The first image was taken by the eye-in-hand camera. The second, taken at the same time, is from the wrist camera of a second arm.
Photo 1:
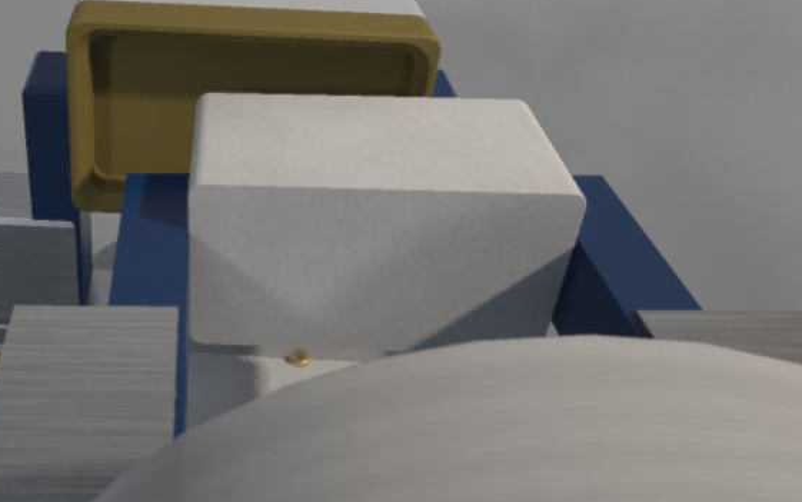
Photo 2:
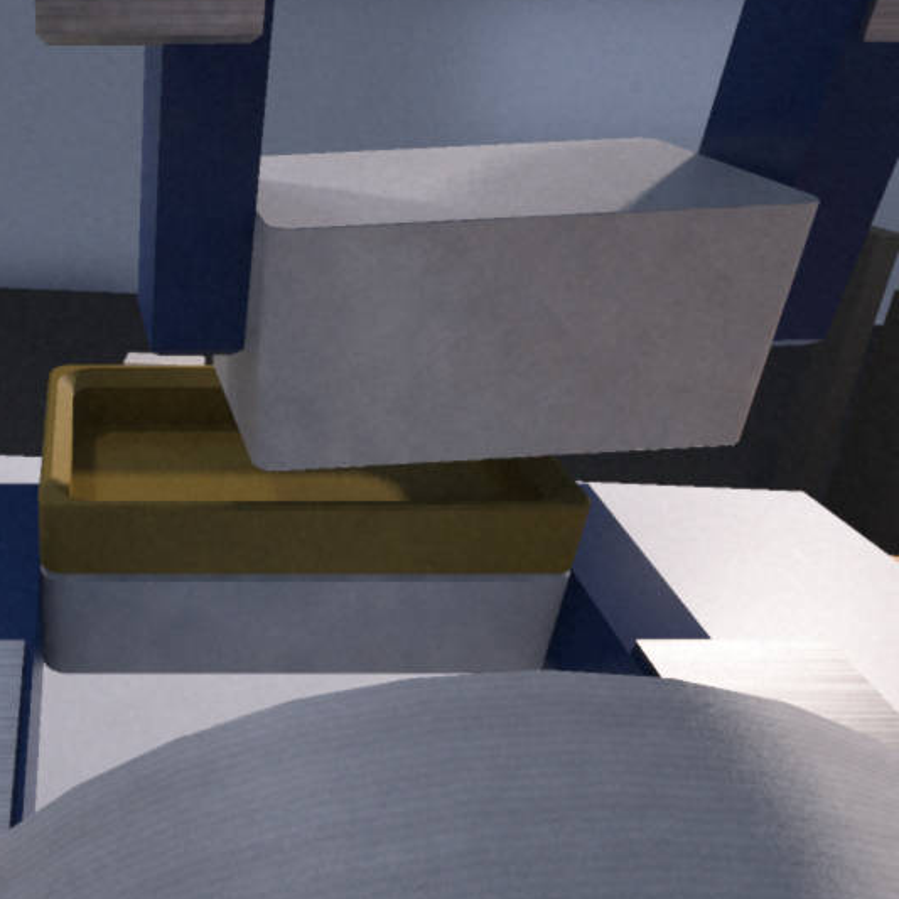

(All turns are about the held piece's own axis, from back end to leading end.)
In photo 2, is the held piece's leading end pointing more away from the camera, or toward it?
Away
